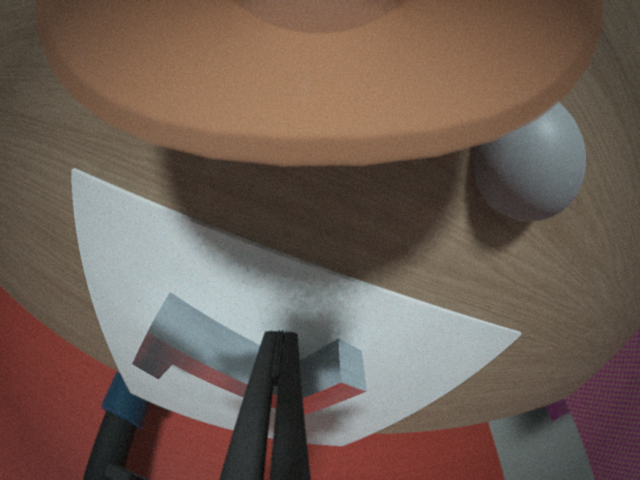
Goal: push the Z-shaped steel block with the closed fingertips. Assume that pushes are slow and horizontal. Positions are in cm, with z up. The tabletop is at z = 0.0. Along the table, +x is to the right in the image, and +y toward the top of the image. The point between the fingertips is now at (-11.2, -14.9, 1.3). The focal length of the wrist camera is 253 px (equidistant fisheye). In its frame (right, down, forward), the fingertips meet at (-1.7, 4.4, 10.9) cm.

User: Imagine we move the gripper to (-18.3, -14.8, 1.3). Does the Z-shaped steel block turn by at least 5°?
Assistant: Yes.
